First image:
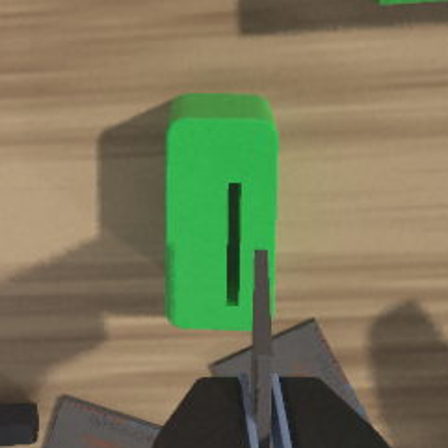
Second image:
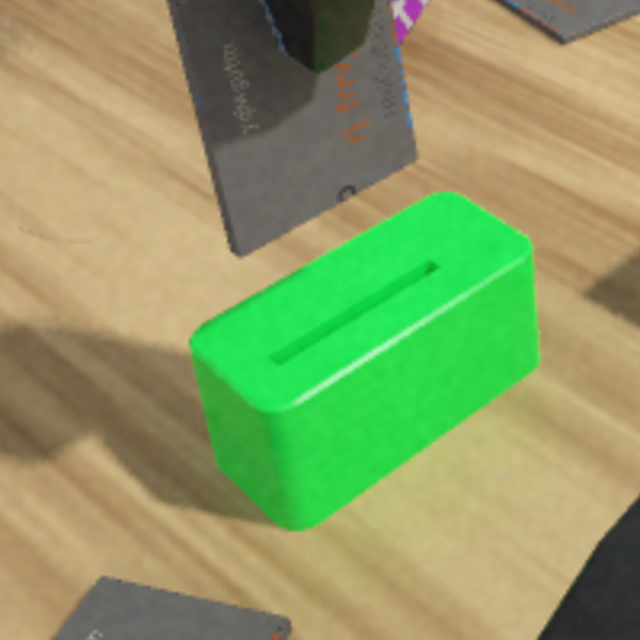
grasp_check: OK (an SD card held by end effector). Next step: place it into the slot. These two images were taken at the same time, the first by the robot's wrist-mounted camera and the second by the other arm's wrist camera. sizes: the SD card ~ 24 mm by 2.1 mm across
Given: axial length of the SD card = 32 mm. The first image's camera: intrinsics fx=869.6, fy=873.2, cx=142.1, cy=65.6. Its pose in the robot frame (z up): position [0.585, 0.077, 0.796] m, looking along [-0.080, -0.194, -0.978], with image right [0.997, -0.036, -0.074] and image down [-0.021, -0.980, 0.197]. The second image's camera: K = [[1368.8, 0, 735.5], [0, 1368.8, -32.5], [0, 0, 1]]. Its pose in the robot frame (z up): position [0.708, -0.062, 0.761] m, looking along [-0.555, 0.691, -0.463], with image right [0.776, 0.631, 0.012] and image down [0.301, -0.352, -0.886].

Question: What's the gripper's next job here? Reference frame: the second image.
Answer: Tilt the SD card's back end 2° right, pivoting on its leading end. Shift the SD card 1.5 mm right and 5.0 mm away from the camera. Then guide it straight in.
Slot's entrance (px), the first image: x=233, y=245
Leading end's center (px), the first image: x=258, y=317
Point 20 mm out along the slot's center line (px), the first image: x=237, y=294
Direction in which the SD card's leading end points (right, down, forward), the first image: [0.12, -0.22, 0.97]
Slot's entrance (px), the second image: x=357, y=310
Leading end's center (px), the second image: x=328, y=204
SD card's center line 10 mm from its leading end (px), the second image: x=313, y=132
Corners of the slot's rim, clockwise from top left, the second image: x=266, y=357, x=429, y=259, x=441, y=267, x=278, y=366
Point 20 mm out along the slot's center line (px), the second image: x=338, y=180
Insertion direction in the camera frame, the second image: [-0.01, 0.89, 0.46]
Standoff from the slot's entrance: 20.4 mm
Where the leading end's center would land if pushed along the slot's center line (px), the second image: x=349, y=339
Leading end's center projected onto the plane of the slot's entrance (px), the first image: x=252, y=264
